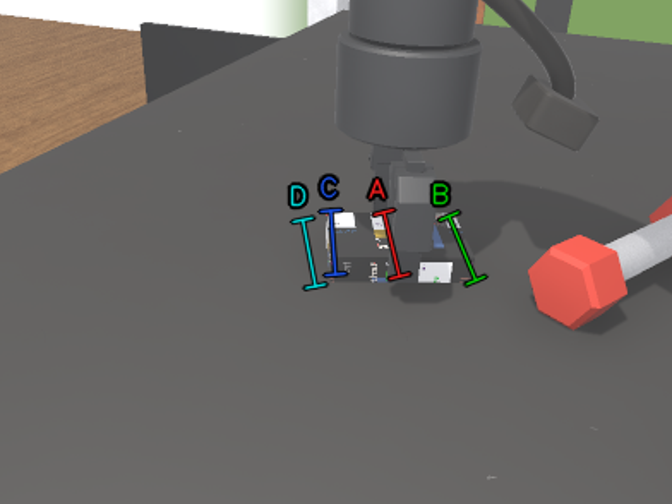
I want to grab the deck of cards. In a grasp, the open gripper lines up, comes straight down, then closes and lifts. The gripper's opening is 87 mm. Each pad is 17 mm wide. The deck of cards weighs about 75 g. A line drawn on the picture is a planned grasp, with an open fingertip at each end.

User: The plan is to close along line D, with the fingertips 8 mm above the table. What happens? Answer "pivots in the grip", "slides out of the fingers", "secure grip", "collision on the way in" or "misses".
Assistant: misses
